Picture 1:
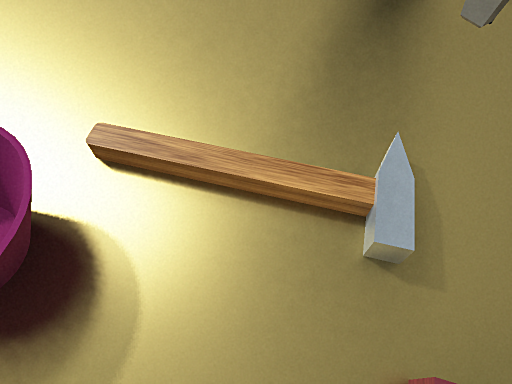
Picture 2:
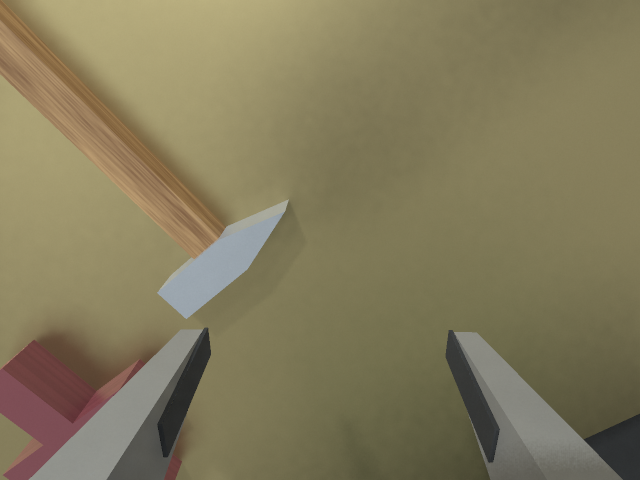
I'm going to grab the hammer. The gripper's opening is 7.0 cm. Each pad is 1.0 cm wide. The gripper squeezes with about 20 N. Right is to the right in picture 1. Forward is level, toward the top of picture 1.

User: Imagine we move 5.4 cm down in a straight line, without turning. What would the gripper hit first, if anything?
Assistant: Nothing
